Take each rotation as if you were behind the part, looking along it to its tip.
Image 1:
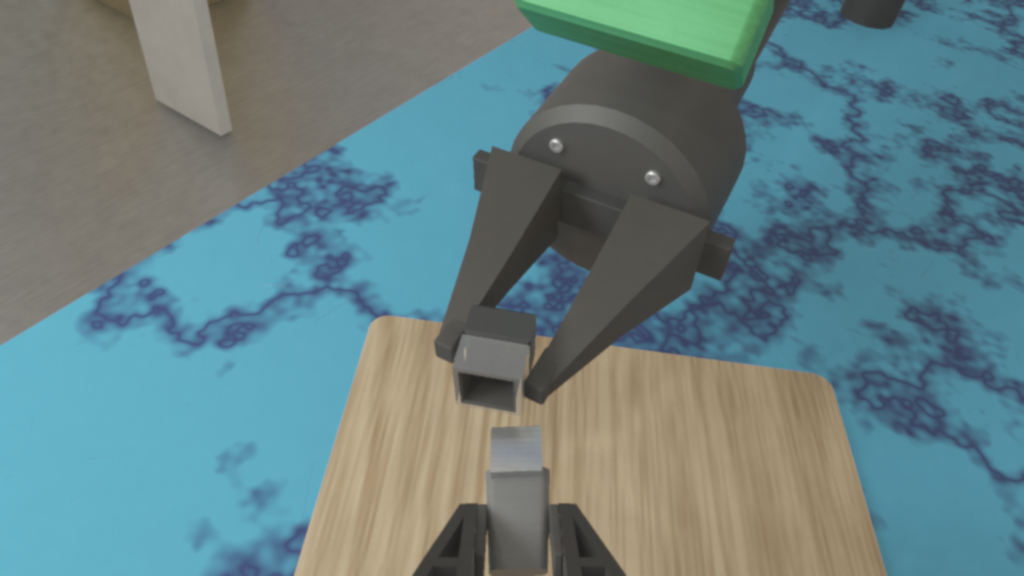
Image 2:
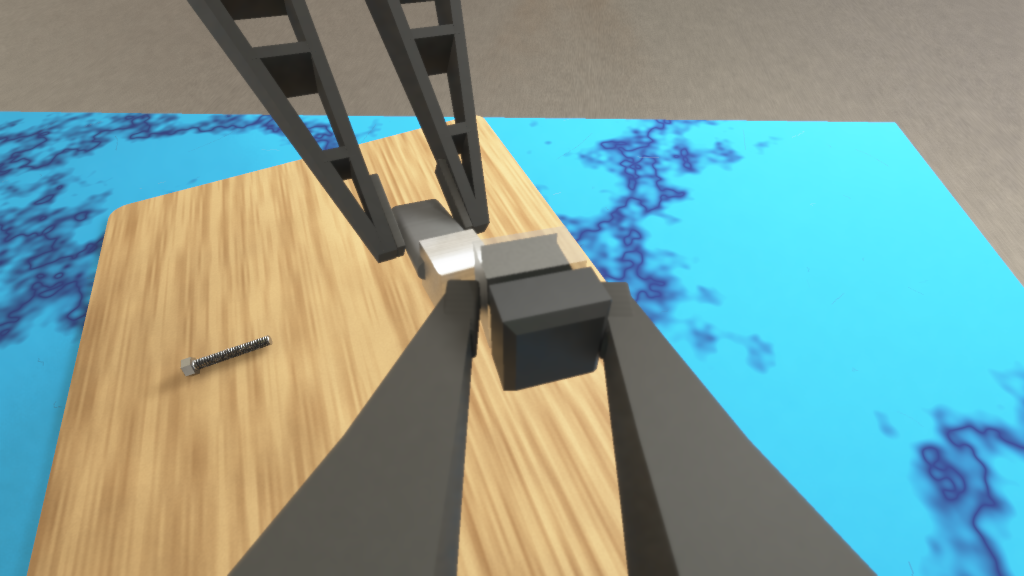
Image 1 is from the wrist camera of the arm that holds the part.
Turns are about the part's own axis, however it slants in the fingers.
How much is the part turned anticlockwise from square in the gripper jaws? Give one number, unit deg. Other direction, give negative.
4
